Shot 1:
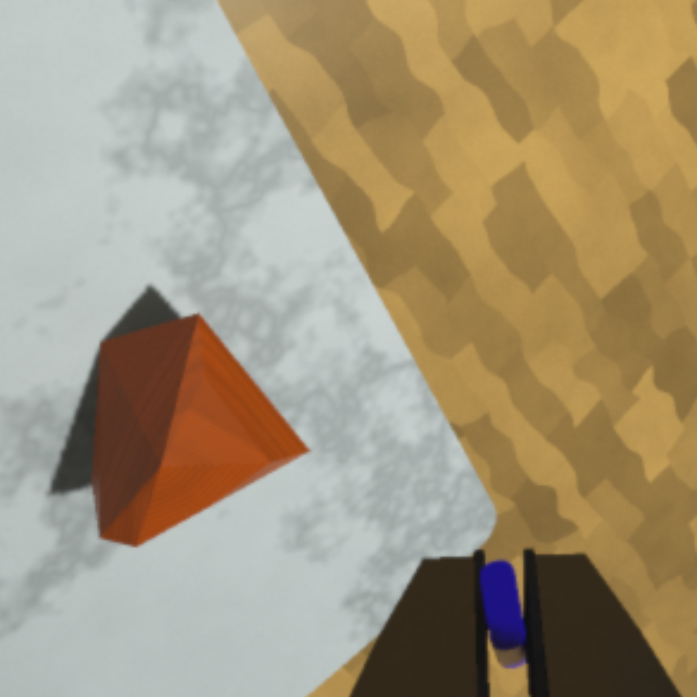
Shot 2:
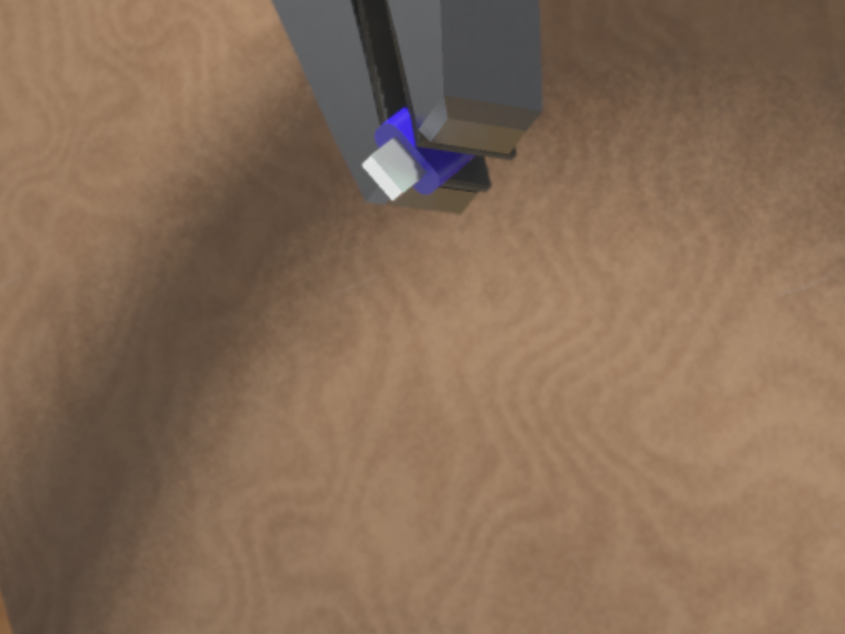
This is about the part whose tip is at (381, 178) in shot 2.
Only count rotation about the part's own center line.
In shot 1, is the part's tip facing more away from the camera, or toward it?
away

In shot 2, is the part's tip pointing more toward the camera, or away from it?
toward

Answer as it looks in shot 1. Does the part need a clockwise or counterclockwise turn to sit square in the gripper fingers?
clockwise

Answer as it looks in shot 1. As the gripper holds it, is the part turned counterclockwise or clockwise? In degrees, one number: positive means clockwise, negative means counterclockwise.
-8

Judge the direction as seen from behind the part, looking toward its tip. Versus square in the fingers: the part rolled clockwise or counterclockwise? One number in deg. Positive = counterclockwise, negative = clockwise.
8
